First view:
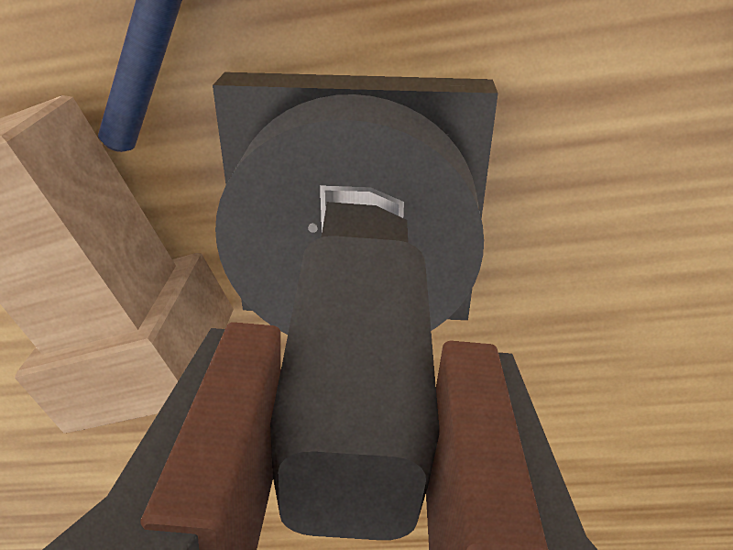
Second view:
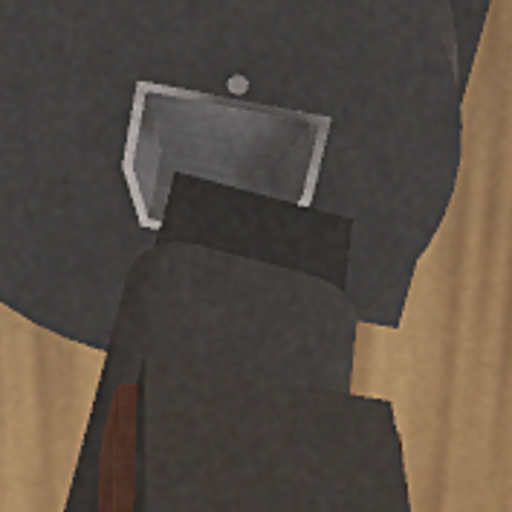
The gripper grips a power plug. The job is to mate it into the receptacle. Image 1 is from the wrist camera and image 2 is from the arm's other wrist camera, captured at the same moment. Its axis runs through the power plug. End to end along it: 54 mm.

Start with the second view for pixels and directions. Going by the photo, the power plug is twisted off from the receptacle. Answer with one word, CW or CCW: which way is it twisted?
CW
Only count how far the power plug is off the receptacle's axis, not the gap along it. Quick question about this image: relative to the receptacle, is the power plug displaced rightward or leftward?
It's displaced rightward.
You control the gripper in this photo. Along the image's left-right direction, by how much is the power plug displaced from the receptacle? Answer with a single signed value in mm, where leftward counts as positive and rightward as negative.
-3.5 mm
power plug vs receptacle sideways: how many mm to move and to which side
3.5 mm, left
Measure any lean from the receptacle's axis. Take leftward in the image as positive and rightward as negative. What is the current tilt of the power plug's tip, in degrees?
-2.8°
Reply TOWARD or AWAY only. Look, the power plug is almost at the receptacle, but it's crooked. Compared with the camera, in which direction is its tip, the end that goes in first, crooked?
TOWARD
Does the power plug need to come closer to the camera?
Yes.
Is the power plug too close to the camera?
No.
